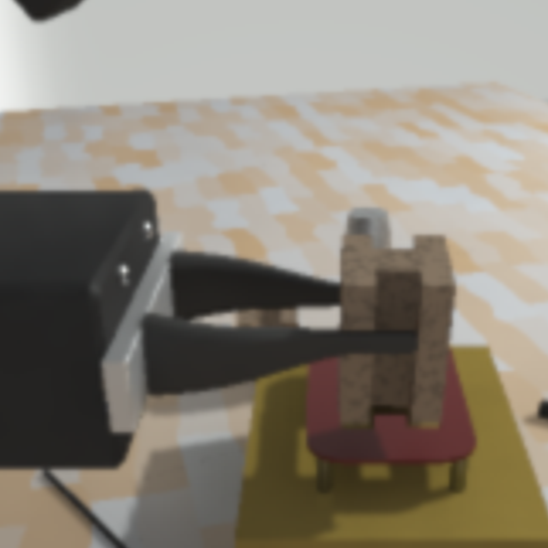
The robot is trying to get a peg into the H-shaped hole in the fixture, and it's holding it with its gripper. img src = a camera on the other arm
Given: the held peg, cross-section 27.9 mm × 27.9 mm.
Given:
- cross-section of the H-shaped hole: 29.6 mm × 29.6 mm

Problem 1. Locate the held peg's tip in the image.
(387, 394)

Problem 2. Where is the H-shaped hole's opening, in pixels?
(388, 404)

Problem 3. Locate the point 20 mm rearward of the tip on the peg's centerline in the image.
(391, 334)

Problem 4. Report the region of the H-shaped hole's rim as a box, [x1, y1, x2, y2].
[340, 382, 439, 428]

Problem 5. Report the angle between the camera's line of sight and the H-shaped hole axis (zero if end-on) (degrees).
61

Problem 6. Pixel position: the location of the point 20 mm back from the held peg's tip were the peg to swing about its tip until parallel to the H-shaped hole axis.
(389, 330)

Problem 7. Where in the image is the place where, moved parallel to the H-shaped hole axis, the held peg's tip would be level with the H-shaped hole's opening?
(385, 434)

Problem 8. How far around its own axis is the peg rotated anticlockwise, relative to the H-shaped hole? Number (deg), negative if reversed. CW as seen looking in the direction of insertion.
0

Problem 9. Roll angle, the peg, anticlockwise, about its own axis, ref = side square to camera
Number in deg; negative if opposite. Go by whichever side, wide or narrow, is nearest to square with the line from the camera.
+5

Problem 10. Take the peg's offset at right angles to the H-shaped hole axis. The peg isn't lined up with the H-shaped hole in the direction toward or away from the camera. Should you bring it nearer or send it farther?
Farther

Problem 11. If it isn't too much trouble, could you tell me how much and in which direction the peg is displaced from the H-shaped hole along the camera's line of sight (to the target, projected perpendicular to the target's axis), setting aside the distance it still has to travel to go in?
18.9 mm toward the camera

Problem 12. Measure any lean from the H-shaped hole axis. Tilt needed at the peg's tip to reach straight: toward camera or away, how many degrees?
Toward, 7°

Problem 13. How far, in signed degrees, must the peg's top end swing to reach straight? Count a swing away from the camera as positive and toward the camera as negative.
+7°
